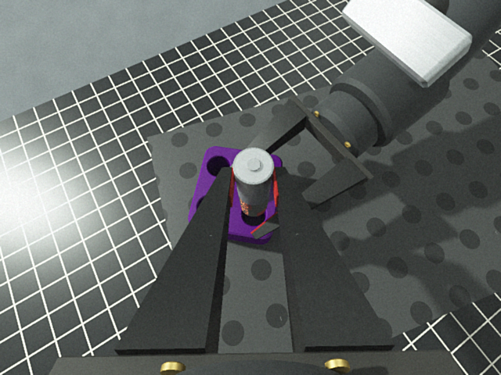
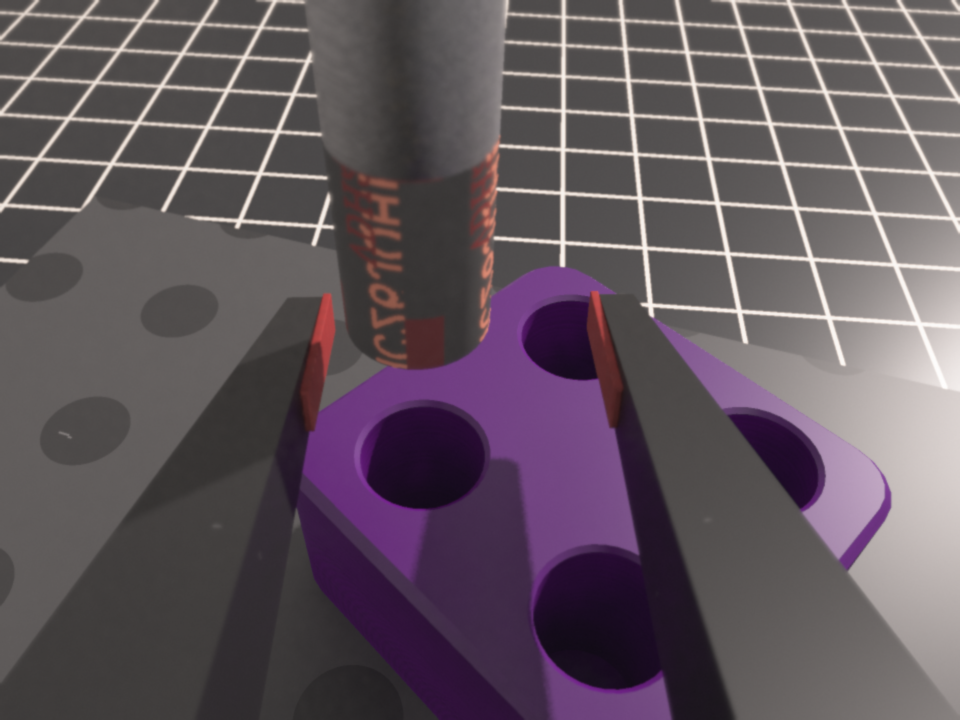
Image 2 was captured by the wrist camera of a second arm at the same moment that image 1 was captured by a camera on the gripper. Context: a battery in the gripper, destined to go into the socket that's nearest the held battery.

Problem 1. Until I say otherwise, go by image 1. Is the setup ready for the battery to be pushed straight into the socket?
Yes. It's lined up and straight, so slide it straight in.
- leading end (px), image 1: (254,203)
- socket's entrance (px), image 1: (254,213)
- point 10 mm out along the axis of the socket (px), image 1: (254,211)
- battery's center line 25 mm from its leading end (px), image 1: (253,193)
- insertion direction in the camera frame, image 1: [-0.01, 0.36, 0.93]
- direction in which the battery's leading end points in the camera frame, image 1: [0.00, 0.35, 0.94]
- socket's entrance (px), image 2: (422,452)
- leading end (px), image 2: (417,318)
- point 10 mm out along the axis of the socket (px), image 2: (421,416)
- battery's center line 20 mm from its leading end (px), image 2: (413,207)
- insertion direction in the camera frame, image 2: [-0.02, 0.68, 0.73]
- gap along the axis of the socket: 33.2 mm
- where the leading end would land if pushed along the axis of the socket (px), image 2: (422,452)
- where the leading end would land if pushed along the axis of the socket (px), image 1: (254,213)
